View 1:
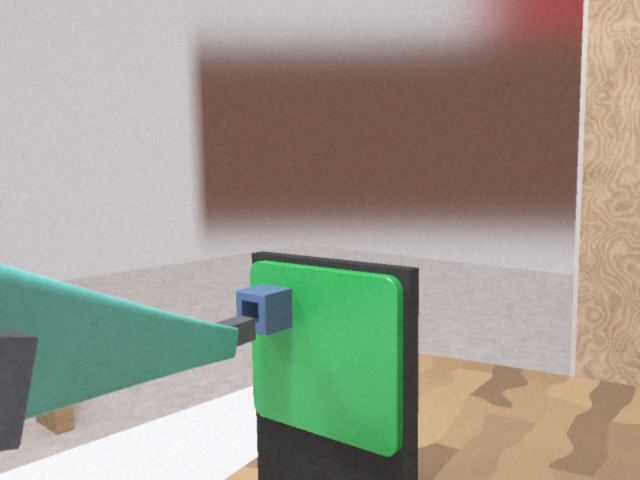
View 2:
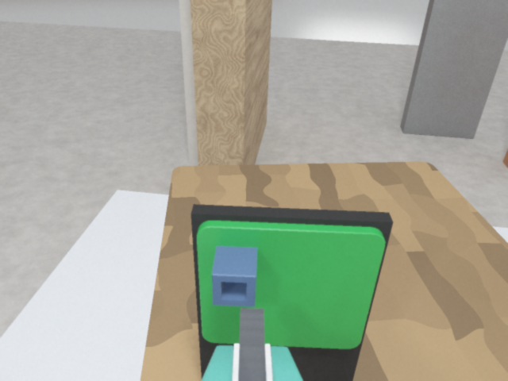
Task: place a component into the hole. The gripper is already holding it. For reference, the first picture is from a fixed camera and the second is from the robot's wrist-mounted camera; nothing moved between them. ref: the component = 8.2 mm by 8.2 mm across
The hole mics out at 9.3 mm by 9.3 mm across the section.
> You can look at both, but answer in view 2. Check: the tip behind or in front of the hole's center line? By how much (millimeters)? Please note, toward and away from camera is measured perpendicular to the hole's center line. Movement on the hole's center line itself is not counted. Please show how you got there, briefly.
View 2: tip at (251, 315), hole at (233, 291)
View 1: tip at (247, 327), hole at (250, 313)
Let g be the gap along the axis, d the offset away from view 2's camera, and s the offset to the right in view 2
s ≈ 7.1 mm
In view 2 it looks 7.6 mm out along the axis: 0.72 g + 0.7 d - 0.02 s = 7.6
In view 1 it looks 4.9 mm across the axis (down is positive): 0.93 d + 0.36 s = 4.9
Solving: g = 8.3 mm, d = 2.5 mm
=> Behind, 2.5 mm
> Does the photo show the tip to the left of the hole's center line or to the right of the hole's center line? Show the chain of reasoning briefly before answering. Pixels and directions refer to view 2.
Tip at (251, 315), hole at (233, 291)
Gap along the axis ≈ 8.5 mm
Pushed straight in, it lands at (252, 297)
Its miss has a component of 19.2 px to the right
Scale that way ≈ 2.7 px/mm
Offset = 19.2 / 2.7 = 7.1 mm
=> Right
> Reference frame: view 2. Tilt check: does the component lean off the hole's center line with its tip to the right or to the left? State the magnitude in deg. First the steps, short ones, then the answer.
Tip at (251, 315)
20 mm back along its center line: (251, 366)
If it were straight, that would be at (249, 365)
The difference has a component of 2.4 px to the right
At about 3.19 px/mm, that's 2.4 / 3.19 = 0.8 mm
Its tail end leans asin(0.8 / 20) = 2° that way, so its tip points to the left
=> Left, 2°
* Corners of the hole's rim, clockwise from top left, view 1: (241, 299), (258, 302), (259, 326), (242, 322)
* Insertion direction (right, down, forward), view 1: [0.62, -0.11, 0.78]
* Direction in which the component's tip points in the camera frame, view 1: [0.59, -0.13, 0.80]
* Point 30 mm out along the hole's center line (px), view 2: (226, 363)
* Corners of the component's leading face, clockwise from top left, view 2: (240, 307), (263, 307), (262, 323), (240, 323)
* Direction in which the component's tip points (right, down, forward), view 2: [0.00, -0.54, 0.84]
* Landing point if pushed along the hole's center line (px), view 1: (263, 322)
